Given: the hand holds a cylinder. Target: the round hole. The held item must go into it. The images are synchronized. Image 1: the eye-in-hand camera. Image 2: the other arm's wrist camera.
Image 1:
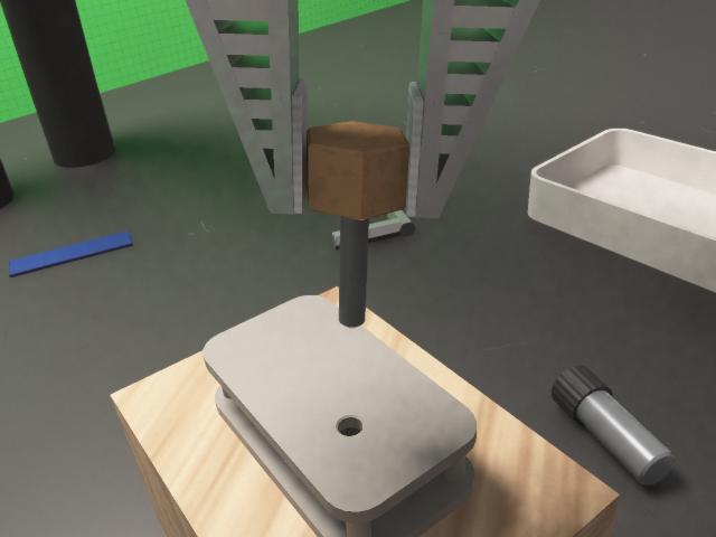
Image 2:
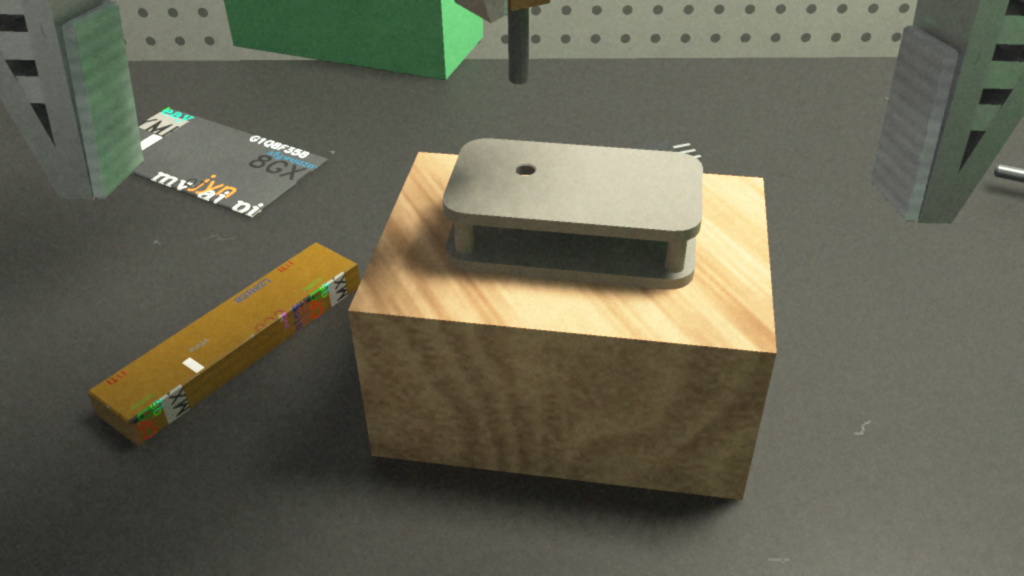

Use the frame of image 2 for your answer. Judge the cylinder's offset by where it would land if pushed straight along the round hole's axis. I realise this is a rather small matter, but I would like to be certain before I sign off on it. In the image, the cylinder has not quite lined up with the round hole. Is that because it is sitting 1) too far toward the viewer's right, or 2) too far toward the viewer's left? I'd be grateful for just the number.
2

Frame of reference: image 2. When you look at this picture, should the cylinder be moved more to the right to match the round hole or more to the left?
right

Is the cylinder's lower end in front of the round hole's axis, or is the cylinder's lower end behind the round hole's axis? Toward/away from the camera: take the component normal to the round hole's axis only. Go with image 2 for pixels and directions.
in front

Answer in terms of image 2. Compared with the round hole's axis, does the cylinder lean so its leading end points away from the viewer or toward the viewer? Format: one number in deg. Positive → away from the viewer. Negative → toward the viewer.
8

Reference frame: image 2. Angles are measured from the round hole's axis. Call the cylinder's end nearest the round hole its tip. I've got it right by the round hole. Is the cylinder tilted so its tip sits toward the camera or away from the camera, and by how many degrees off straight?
Tip away from the camera, 8°
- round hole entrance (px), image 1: (349, 425)
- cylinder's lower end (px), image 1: (351, 323)
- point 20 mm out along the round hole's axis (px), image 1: (342, 355)
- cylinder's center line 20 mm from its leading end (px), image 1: (354, 229)
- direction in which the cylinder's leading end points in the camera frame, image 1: [-0.03, 0.89, 0.46]
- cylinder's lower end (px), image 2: (518, 81)
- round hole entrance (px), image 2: (525, 169)
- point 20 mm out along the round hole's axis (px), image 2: (525, 104)
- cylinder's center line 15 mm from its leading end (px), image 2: (518, 29)
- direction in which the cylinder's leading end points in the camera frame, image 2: [0.01, 0.67, 0.74]
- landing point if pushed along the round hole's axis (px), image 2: (519, 173)
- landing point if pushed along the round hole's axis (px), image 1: (361, 424)

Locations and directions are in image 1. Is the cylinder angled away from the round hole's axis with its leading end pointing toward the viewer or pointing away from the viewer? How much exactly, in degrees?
5 deg toward

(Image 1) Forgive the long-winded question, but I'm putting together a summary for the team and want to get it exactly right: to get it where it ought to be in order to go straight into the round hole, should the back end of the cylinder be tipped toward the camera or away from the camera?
Toward
